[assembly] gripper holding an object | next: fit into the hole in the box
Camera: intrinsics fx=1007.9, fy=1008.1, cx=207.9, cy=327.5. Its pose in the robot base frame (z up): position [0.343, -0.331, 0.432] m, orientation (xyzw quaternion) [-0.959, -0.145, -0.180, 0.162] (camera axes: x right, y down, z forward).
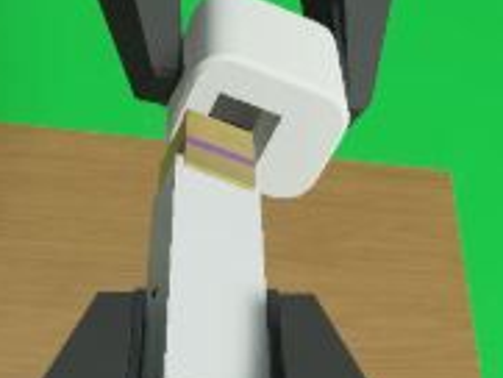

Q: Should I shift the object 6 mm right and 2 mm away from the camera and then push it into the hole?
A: Yes. It's already straight, so go ahead.

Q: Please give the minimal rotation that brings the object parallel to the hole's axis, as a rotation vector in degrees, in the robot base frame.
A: [0, 0, 0]

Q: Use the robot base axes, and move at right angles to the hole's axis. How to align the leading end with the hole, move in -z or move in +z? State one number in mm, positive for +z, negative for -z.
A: 1

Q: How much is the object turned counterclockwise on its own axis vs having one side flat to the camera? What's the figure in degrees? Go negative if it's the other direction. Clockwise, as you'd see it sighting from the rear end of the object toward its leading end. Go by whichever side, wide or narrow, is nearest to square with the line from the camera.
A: -23

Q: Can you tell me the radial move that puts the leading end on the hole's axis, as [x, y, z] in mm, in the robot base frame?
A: [6.5, 0.4, 0.7]

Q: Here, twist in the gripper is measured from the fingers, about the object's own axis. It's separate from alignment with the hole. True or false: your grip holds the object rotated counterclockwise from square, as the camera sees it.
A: False

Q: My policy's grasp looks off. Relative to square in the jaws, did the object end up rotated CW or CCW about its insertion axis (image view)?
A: CW
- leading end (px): [206, 147]
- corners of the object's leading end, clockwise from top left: [188, 108], [250, 132], [222, 184], [162, 161]
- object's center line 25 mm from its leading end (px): [205, 225]
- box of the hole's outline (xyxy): [192, 91, 282, 169]
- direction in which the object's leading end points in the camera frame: [0.00, -0.67, 0.74]
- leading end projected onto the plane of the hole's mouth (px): [206, 122]
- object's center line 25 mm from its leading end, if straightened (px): [204, 226]
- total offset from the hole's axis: 7 mm
